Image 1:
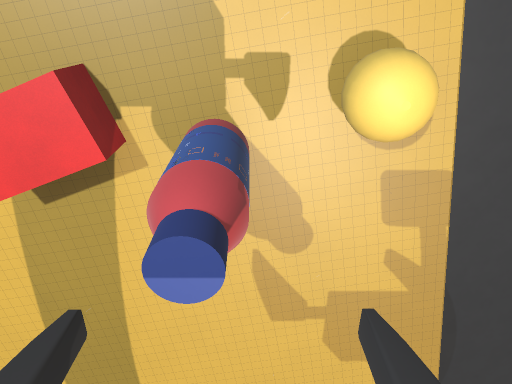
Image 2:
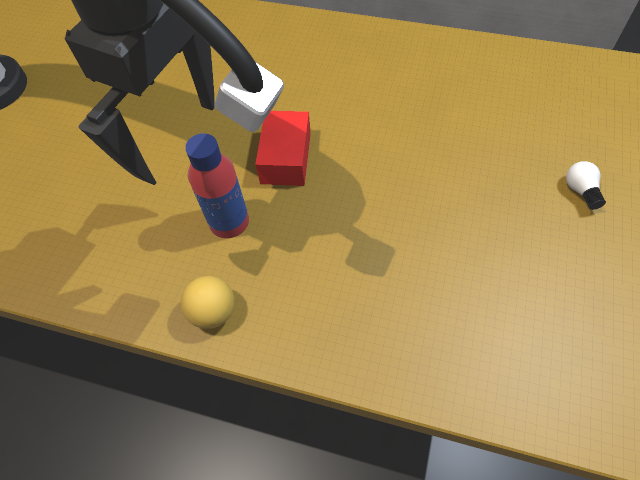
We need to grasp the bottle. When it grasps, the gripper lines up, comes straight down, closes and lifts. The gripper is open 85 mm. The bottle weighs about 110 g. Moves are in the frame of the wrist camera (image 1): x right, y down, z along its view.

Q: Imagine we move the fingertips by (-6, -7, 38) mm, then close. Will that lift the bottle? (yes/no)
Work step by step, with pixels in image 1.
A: Open fingertips: (113, 272) and (318, 271)
Their height above the table: 100 mm
Way in: clear.
The fingers overlap it by 23 mm from their tips.
They meet a corner or a slope.
That's too steep for friction to hold.
Answer: no

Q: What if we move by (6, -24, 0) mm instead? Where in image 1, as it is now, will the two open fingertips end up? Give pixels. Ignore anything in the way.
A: (105, 242) and (380, 242)

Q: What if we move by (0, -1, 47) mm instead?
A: (135, 280) and (329, 280)

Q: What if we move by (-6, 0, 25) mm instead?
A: (101, 298) and (325, 298)

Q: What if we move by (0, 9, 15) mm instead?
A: (104, 333) and (347, 332)

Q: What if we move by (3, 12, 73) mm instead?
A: (157, 293) and (323, 292)

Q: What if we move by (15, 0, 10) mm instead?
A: (143, 310) and (395, 310)
